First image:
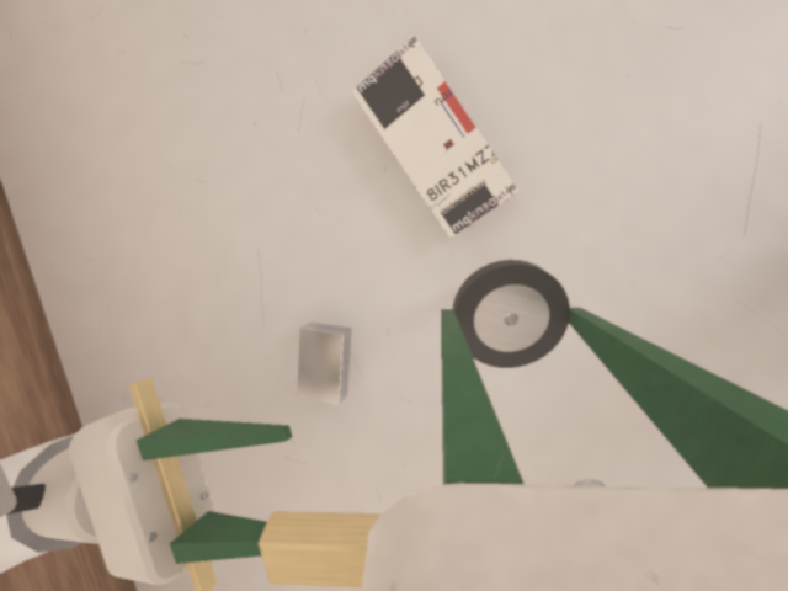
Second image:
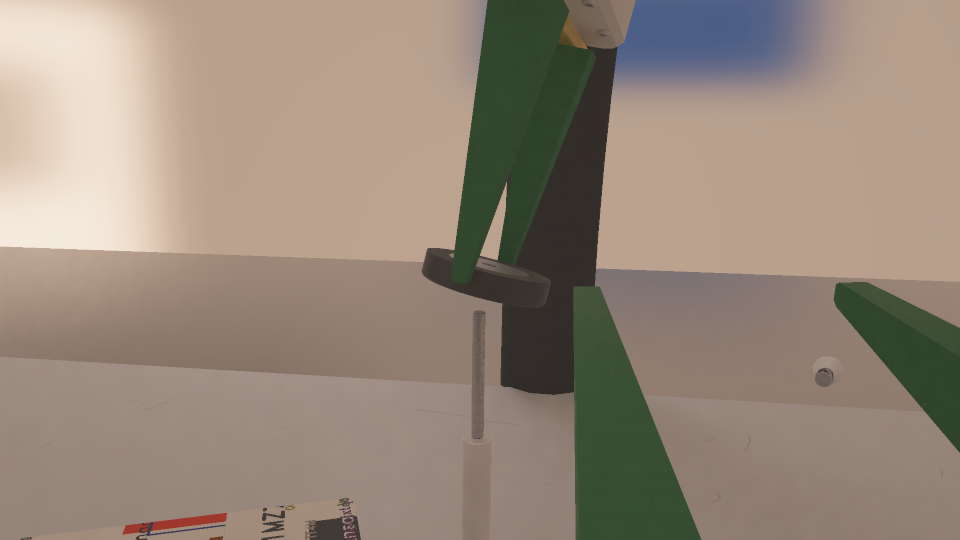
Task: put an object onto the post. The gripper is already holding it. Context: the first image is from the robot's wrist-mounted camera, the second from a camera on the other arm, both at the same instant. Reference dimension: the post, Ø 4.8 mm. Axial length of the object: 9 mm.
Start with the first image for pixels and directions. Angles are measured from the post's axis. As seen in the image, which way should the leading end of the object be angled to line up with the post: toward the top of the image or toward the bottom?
bottom
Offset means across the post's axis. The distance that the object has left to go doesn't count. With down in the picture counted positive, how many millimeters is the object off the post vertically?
2 mm
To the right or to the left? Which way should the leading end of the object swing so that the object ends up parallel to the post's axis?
Right
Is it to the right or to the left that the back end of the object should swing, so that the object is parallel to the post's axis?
Left
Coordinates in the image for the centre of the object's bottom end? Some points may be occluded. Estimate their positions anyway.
(505, 310)
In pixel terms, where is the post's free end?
(504, 304)
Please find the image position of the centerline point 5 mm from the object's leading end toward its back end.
(508, 315)
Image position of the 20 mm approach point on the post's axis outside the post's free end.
(510, 312)
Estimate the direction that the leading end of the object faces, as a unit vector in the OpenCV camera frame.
[0.05, -0.34, 0.94]
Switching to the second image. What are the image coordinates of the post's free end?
(479, 311)
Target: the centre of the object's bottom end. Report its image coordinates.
(482, 288)
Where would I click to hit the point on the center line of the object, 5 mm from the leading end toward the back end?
(486, 275)
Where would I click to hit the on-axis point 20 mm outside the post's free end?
(479, 259)
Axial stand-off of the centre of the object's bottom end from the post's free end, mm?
9 mm
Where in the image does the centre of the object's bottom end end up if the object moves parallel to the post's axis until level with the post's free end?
(482, 312)
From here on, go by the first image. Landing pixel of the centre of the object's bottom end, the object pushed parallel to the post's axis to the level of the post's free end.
(503, 307)
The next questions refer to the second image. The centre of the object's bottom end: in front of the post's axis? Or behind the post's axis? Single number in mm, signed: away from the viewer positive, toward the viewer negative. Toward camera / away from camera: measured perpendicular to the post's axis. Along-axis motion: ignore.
-1
